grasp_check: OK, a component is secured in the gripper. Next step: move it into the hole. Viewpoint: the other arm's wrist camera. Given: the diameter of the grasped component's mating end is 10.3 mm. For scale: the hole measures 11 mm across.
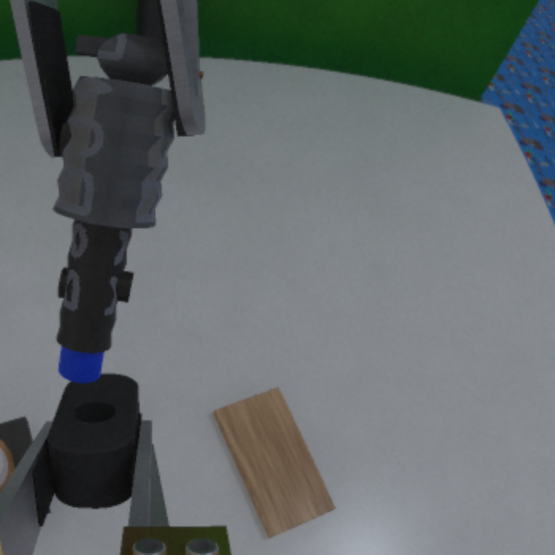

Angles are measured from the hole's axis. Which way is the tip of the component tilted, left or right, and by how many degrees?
Left, 11 degrees
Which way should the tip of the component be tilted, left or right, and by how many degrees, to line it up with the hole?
Right, 11 degrees
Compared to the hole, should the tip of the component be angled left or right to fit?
Right.
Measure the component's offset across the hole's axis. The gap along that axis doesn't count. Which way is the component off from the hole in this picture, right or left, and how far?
Left, 3.2 mm
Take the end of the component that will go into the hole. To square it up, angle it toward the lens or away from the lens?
Toward the lens
